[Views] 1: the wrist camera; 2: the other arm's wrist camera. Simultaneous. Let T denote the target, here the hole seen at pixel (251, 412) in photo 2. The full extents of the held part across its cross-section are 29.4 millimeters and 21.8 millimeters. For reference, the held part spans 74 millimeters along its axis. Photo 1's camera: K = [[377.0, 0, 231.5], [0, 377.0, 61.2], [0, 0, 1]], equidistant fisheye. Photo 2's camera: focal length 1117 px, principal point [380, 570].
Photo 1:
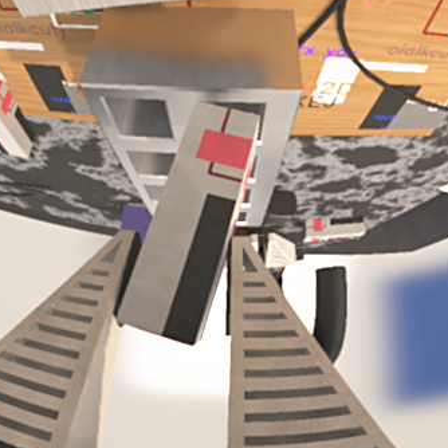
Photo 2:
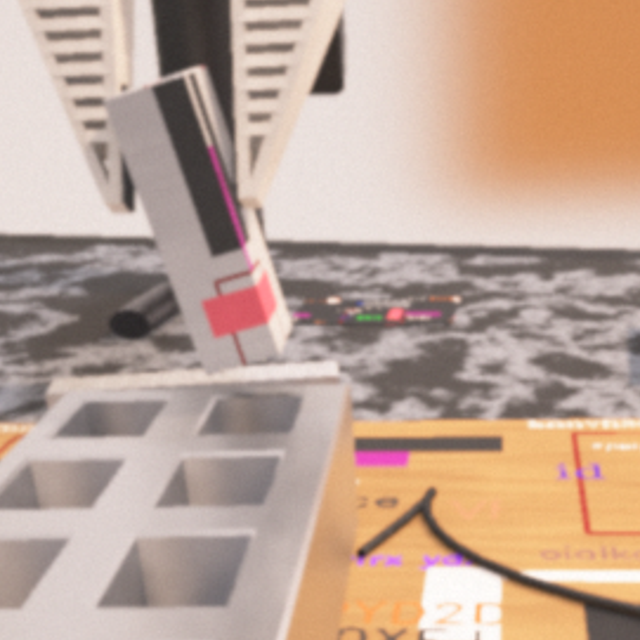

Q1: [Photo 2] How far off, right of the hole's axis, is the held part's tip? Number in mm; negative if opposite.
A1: 1.6
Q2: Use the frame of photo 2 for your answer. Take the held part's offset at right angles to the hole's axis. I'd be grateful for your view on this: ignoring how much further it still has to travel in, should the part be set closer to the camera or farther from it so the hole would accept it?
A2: closer
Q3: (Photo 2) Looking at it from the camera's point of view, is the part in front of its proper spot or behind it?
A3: behind
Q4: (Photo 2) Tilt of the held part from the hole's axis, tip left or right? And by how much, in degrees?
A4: right, 14°
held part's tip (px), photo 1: [228, 128]
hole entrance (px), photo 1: [233, 124]
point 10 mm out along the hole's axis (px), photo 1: [232, 146]
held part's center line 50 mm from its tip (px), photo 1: [186, 262]
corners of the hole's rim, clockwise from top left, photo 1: [201, 102], [266, 104], [260, 143], [204, 141]
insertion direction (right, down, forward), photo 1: [0.02, -0.77, 0.64]
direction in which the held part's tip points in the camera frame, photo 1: [0.26, -0.75, 0.61]
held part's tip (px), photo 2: [250, 351]
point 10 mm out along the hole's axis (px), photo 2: [247, 377]
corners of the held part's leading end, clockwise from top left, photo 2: [224, 346], [290, 327], [278, 356], [208, 375]
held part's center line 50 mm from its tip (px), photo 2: [188, 175]
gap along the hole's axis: 12.3 mm
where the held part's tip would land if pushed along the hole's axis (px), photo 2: [254, 392]
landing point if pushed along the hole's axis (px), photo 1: [229, 100]
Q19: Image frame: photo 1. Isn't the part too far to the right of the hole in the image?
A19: No
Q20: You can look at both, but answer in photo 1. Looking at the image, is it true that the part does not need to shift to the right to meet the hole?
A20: No
